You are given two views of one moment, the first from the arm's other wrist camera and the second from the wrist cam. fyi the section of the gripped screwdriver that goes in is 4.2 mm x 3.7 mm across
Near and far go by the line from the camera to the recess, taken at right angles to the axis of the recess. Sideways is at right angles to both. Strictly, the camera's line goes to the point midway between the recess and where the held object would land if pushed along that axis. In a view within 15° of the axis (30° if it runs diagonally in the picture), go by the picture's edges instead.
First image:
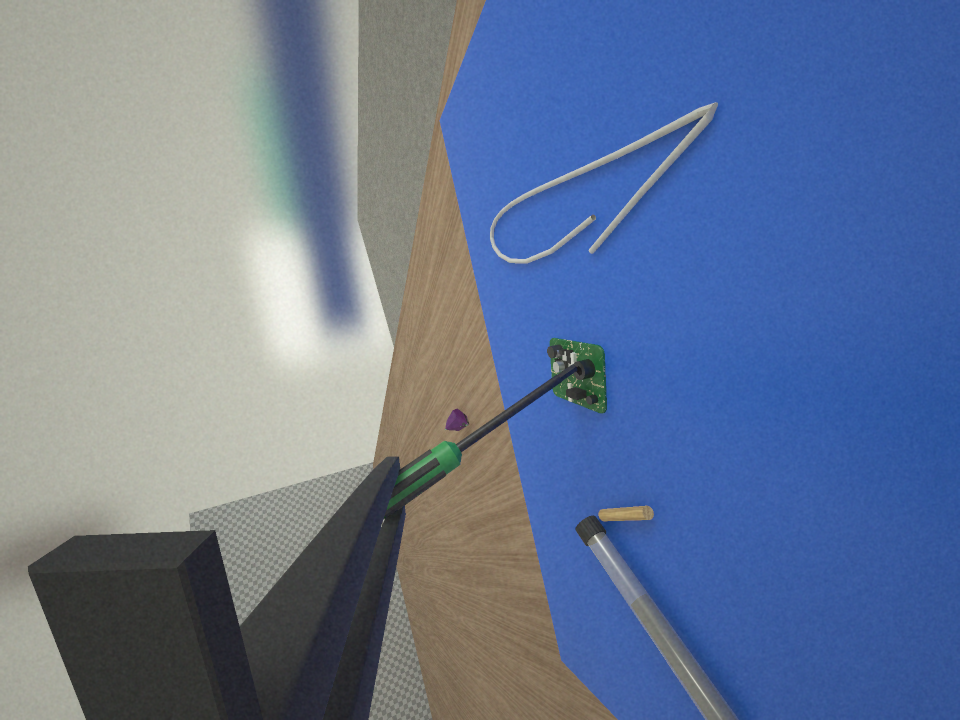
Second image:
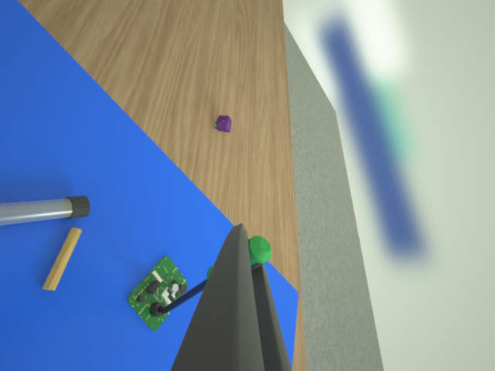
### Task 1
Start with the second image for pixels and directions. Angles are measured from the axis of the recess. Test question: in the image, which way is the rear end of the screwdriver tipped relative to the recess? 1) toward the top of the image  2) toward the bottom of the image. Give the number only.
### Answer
1

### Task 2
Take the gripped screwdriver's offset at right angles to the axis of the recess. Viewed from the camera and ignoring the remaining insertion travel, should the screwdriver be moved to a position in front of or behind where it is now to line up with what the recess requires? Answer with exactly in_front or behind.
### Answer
in_front

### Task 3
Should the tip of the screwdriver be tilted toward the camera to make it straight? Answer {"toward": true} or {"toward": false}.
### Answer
{"toward": true}

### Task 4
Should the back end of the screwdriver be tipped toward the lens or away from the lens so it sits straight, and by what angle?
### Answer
Away from the lens, 16°

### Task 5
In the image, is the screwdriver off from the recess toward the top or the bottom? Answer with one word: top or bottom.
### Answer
bottom

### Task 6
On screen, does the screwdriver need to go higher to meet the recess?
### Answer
Yes

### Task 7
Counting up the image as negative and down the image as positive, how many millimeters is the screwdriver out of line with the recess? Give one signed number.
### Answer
+1 mm
